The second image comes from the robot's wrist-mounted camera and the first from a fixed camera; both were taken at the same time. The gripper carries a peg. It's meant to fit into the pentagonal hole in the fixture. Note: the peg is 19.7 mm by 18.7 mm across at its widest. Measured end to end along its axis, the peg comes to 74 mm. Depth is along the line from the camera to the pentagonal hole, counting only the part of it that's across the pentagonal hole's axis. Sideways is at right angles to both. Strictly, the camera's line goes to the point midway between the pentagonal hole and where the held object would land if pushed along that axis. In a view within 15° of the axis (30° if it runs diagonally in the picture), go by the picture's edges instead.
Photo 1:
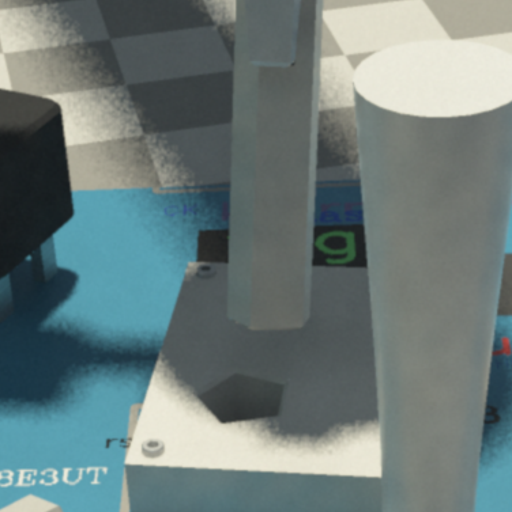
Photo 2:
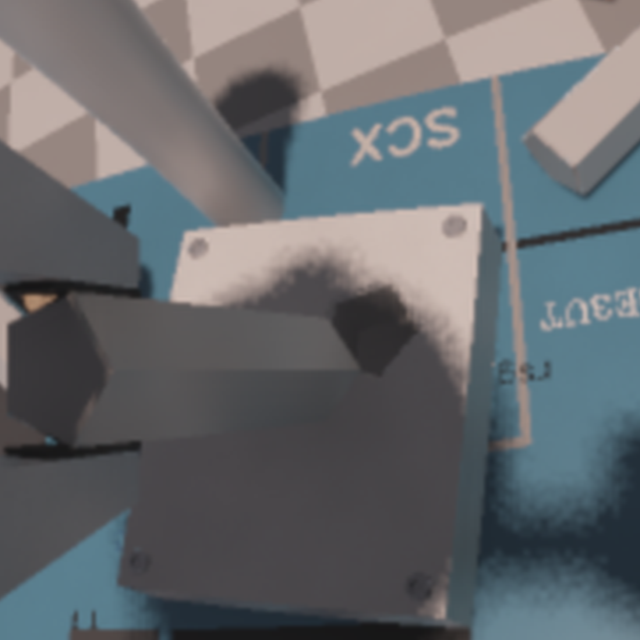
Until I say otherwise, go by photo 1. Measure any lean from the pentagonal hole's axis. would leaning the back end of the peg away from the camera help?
no

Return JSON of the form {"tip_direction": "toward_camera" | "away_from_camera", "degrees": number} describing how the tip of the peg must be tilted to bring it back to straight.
{"tip_direction": "away_from_camera", "degrees": 20}

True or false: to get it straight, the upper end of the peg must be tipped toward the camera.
True

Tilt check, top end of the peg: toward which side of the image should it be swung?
Left

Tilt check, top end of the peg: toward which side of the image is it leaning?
Right

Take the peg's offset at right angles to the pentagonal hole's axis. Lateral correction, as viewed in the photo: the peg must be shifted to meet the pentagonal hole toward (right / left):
Left

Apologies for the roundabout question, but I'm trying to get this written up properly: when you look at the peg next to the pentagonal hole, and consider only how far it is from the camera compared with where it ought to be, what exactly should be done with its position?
Move it closer to the camera

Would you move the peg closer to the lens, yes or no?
Yes

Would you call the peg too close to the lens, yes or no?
No
